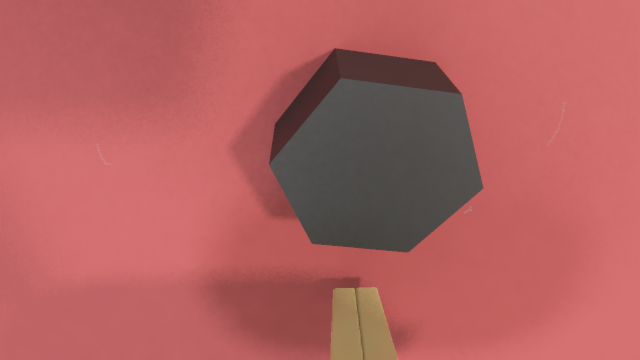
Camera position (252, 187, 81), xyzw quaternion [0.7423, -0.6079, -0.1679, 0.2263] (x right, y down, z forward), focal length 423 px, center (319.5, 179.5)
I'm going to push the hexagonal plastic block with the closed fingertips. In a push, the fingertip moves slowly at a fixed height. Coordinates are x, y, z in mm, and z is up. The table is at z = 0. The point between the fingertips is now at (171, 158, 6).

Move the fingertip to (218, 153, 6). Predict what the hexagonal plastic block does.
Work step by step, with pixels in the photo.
The push goes from (354, 301) to (438, 148).
In the photo, it goes mostly up.
The center of mass is at (372, 154). Projected to the push's height, it's at (371, 147).
The push's line passes right of the center of mass.
Pushing up, right of the center of mass, turns it counterclockwise.
Answer: It slides, and turns counterclockwise by about 40° (seen from above).
